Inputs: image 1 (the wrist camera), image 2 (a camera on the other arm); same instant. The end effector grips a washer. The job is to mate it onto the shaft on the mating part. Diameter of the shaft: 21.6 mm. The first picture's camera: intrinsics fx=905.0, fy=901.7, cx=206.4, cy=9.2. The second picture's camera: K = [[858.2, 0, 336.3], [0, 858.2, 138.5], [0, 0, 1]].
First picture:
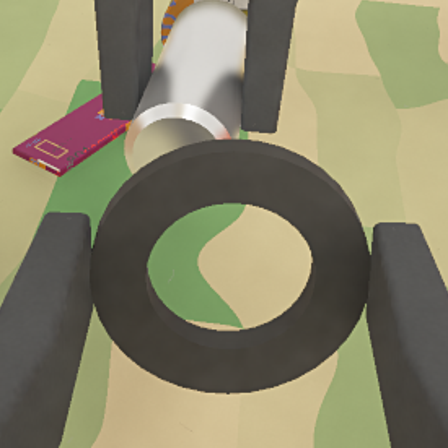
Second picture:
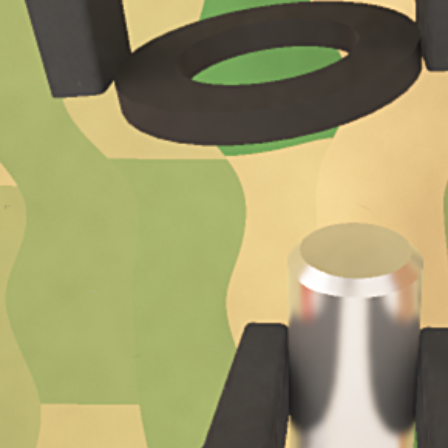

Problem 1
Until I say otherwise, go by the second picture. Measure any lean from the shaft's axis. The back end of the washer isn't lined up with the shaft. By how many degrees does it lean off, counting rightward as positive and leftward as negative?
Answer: -8°
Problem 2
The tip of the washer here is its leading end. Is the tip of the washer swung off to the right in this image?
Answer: Yes.
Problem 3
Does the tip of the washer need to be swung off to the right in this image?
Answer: No.
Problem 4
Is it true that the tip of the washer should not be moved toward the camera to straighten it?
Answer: No
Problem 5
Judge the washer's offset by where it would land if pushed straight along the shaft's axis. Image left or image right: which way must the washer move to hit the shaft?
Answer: Image right
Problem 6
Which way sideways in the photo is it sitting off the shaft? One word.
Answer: left
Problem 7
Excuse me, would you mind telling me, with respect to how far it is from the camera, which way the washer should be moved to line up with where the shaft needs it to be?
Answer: Nearer the camera
